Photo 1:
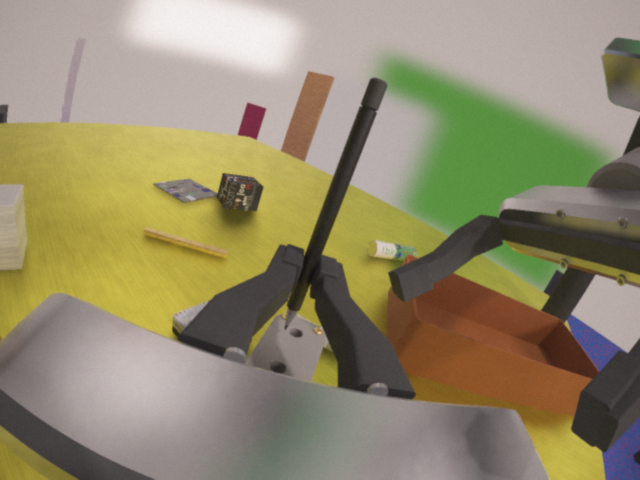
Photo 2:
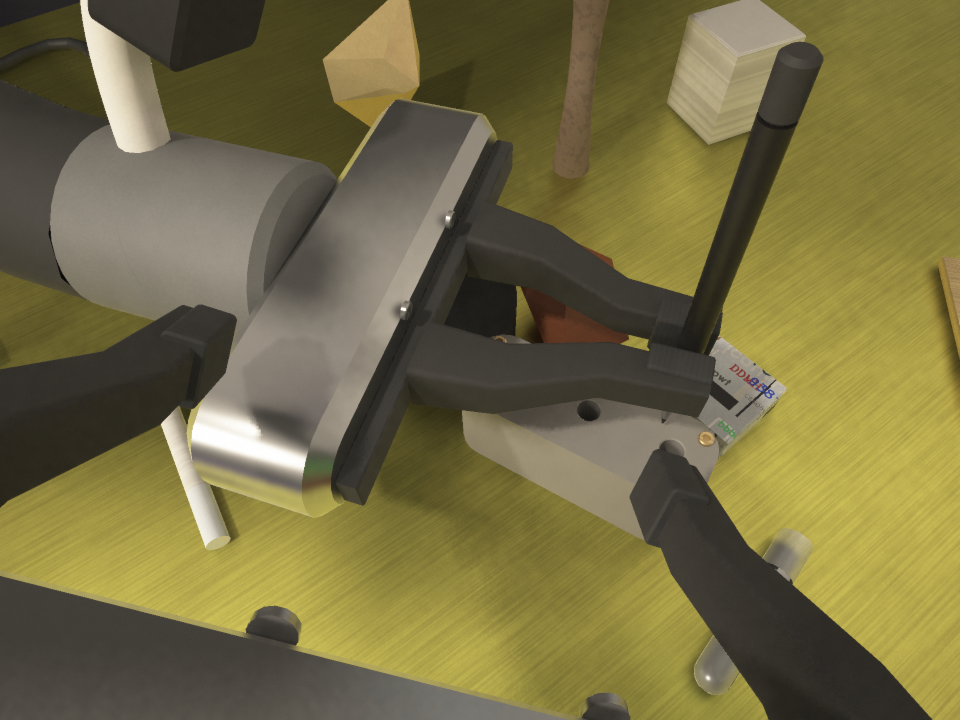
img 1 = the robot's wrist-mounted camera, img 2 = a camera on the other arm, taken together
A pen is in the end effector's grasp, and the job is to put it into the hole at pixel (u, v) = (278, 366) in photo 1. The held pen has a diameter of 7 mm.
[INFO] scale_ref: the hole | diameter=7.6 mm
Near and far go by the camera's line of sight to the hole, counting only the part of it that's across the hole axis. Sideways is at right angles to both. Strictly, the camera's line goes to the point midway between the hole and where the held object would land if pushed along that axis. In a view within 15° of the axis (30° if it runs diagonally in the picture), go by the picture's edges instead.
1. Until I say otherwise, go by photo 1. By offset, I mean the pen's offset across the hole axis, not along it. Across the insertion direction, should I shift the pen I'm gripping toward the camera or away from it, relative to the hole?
I should shift it toward the camera.
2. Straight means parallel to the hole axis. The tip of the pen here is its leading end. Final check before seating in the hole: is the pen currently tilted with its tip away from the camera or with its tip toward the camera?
It is tilted with its tip 2° away from the camera.
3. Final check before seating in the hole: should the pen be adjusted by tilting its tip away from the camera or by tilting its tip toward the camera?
It should be adjusted by tilting its tip 2° toward the camera.
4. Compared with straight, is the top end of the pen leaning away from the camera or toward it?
Toward
